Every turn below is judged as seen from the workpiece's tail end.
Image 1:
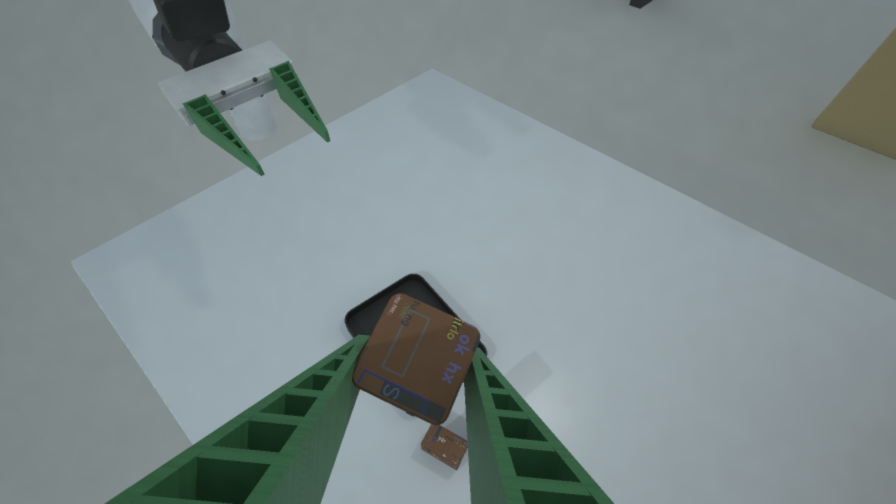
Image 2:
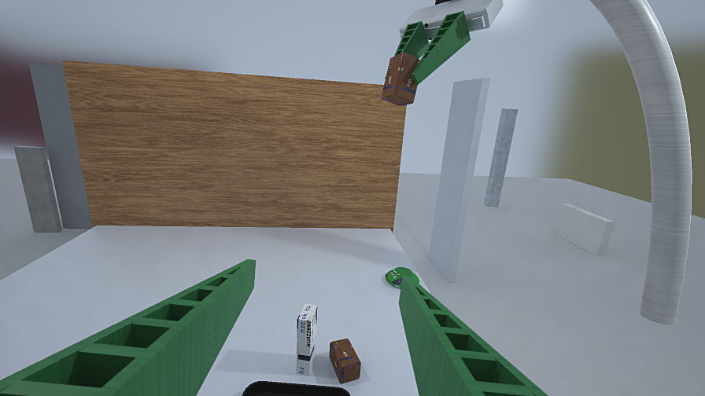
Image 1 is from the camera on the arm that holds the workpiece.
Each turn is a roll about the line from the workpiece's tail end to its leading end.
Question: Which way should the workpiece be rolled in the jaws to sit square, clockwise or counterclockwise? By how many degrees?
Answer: Counterclockwise, 19 degrees
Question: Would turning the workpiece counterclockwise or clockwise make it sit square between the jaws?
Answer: Counterclockwise
